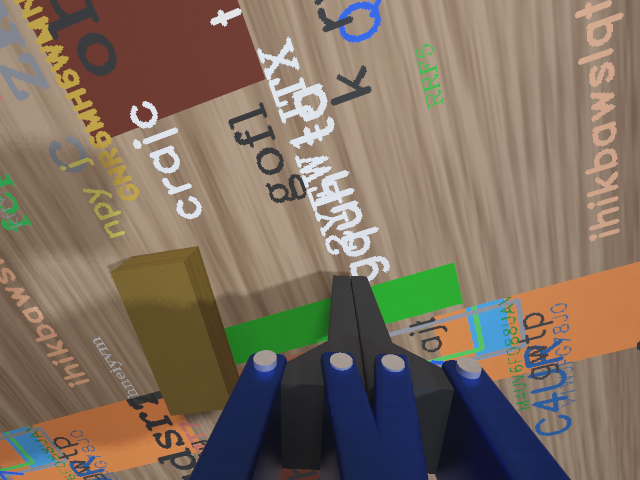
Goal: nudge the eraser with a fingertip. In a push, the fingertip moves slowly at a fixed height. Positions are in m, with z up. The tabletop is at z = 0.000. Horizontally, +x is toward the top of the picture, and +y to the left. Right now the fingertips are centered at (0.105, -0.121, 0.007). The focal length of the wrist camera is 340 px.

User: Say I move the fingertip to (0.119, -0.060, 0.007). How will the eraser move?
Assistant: It slides, and turns counterclockwise by about 30° (seen from above).

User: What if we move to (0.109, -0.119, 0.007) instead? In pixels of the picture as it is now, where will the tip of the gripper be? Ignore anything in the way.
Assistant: (340, 297)
